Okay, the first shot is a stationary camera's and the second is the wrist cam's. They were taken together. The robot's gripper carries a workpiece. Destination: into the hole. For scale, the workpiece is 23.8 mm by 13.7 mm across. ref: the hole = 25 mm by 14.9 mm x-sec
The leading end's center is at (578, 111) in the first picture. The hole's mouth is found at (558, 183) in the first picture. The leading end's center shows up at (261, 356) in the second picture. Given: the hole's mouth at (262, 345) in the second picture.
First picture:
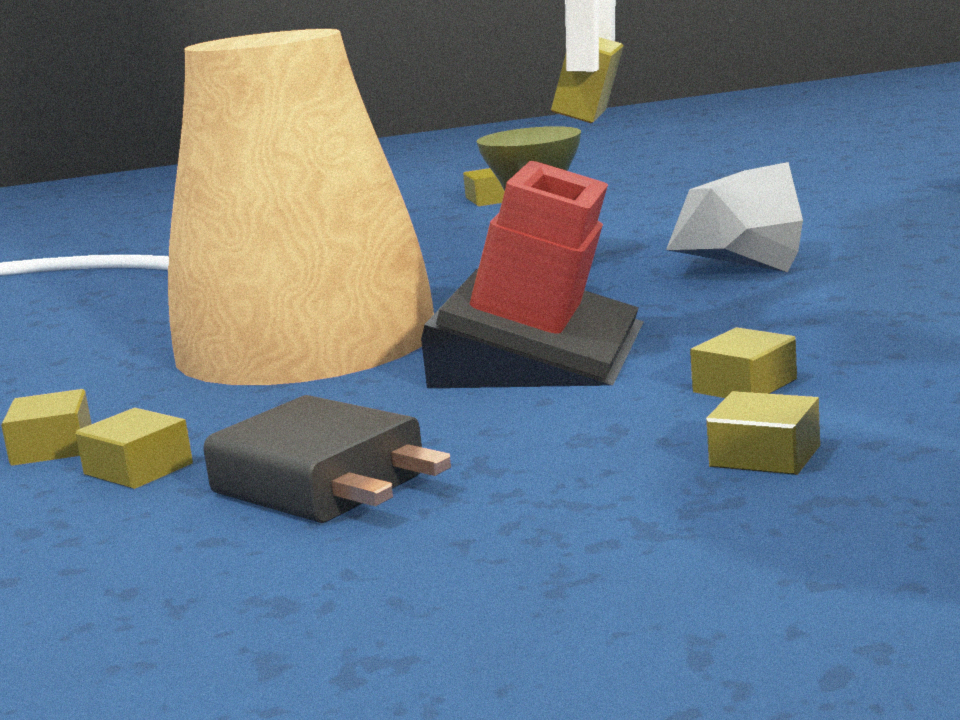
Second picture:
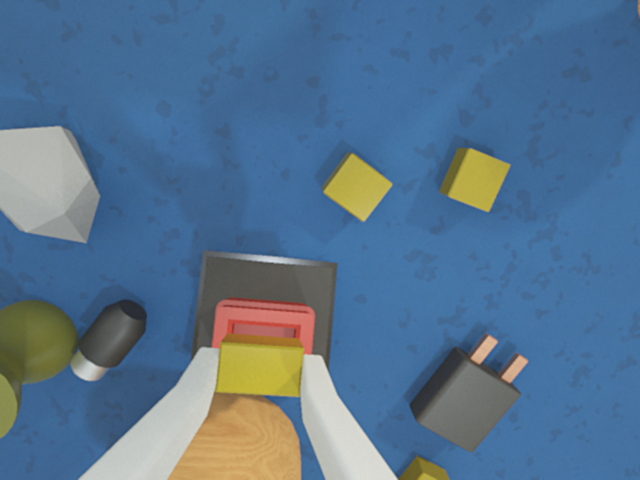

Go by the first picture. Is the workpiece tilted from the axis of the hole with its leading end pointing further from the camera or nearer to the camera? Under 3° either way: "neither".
neither
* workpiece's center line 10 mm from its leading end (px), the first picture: (586, 81)
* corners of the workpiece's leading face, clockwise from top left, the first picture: (552, 112), (566, 100), (603, 111), (590, 123)
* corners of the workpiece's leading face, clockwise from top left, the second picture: (229, 335), (296, 340), (293, 377), (225, 373)
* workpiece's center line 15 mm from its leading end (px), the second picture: (260, 365)
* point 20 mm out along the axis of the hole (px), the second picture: (261, 354)
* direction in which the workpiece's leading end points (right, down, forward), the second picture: [-0.12, 0.09, 0.99]
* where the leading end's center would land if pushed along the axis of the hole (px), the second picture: (262, 345)
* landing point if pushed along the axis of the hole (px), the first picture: (559, 183)

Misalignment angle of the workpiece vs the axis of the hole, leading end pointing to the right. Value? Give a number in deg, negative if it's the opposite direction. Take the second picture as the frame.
0
